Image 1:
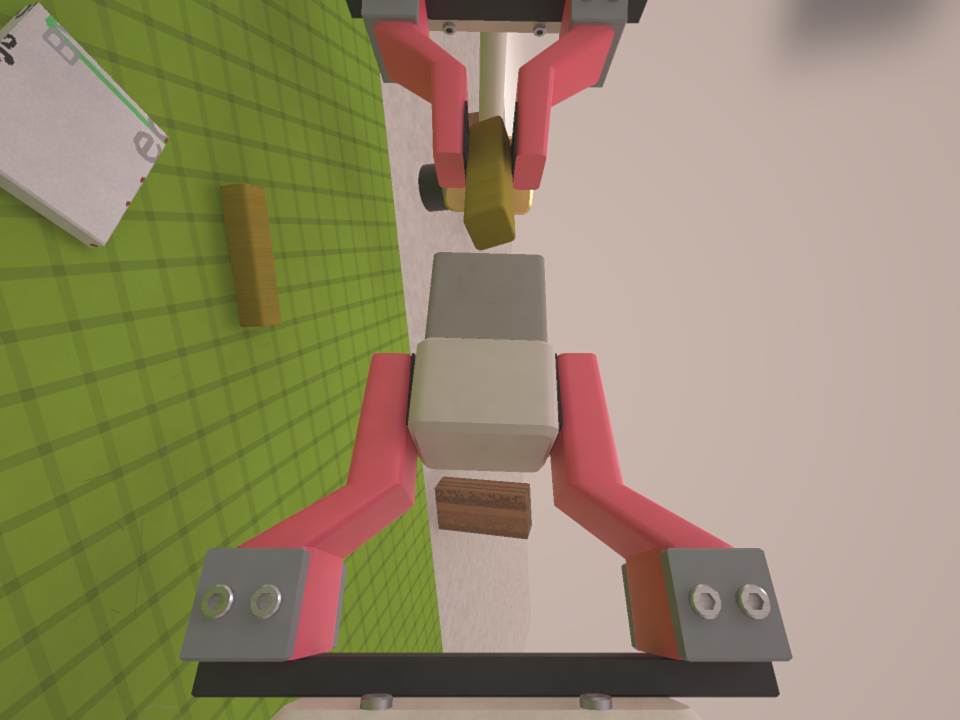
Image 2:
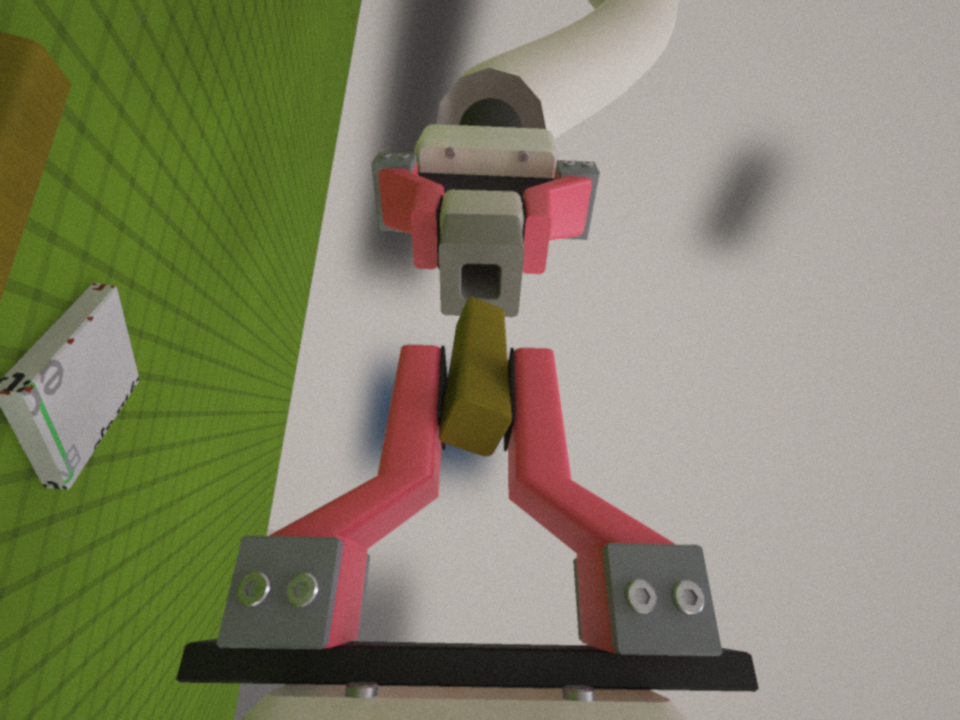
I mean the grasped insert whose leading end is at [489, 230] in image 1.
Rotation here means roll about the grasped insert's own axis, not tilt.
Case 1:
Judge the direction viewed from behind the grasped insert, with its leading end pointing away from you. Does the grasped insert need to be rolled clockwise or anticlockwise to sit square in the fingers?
Anticlockwise

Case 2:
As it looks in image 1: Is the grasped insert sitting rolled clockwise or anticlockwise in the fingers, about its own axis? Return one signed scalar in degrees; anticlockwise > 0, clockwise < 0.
21
